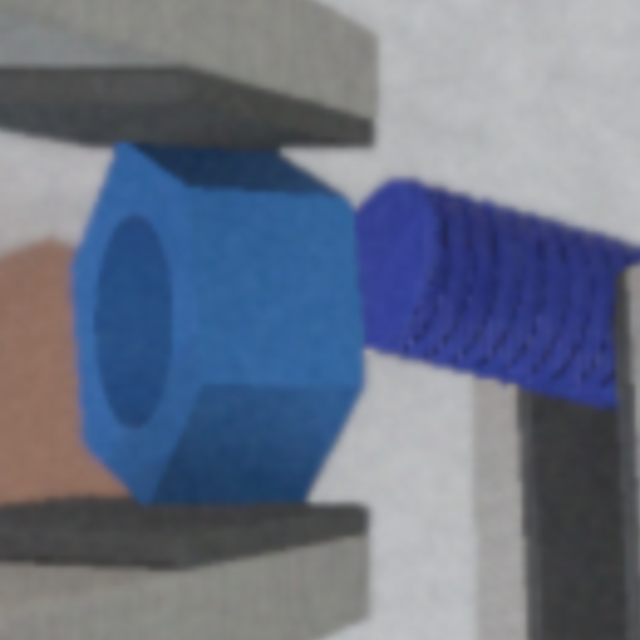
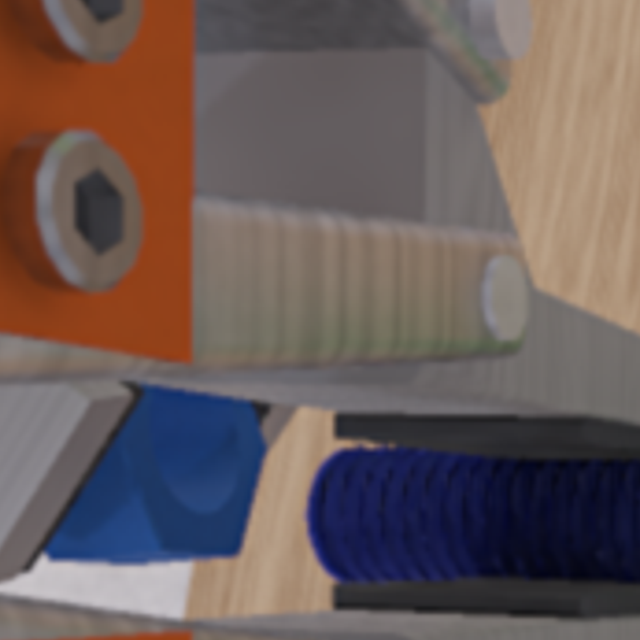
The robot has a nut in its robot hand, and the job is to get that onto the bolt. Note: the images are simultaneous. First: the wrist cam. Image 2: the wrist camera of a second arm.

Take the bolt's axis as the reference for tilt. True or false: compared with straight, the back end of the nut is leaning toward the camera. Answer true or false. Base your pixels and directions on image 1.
false

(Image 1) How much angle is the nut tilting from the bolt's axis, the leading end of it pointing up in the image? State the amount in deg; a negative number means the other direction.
+11

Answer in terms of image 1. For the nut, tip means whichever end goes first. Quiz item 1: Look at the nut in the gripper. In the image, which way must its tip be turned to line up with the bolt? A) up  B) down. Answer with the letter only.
B

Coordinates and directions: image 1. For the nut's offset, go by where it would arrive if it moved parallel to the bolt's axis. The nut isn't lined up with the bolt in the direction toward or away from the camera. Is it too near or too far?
Too near
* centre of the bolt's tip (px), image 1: [378, 261]
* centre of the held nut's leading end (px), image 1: [293, 326]
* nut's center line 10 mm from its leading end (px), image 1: [135, 322]
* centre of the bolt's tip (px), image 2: [348, 516]
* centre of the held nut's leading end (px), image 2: [196, 436]
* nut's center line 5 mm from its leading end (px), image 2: [140, 441]
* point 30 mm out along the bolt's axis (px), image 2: [67, 509]
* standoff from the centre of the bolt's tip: 9.3 mm
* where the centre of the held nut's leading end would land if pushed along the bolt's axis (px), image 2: [290, 436]
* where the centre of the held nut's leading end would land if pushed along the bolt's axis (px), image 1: [421, 356]

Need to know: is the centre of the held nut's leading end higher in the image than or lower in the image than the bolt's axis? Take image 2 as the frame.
higher

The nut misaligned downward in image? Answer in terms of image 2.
No
